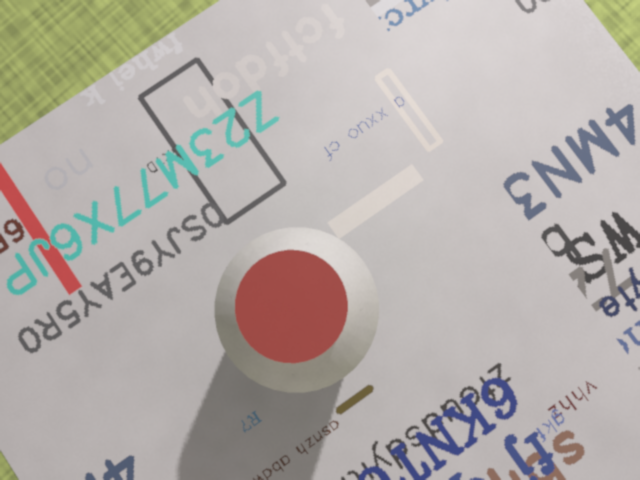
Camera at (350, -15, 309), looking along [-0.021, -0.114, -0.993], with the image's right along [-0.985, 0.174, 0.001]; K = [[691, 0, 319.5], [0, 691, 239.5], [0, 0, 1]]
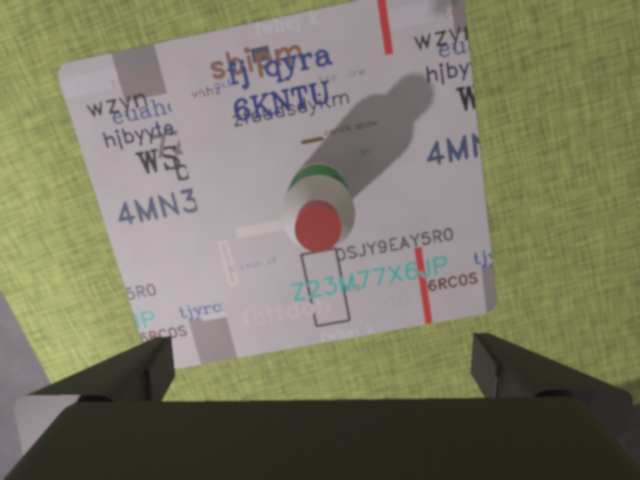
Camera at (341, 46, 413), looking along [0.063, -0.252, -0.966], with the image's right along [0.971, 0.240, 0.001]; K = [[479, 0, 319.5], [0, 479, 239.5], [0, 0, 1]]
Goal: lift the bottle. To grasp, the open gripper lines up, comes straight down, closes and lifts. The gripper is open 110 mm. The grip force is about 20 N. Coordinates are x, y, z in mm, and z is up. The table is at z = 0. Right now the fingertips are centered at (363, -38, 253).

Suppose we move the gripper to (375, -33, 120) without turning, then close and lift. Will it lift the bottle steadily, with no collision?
No.

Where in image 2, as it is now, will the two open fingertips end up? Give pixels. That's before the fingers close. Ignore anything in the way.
(255, 249) and (428, 247)

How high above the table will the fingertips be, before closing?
120 mm

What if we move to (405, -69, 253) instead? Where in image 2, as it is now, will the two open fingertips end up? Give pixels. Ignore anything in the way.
(268, 447) and (550, 444)

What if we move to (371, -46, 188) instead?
(225, 309) and (442, 307)

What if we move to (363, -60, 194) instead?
(201, 336) and (421, 333)

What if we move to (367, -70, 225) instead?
(190, 389) and (438, 386)

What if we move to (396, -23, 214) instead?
(280, 299) and (528, 296)

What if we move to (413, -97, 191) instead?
(283, 415) and (490, 412)

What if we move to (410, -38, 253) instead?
(300, 383) and (593, 380)
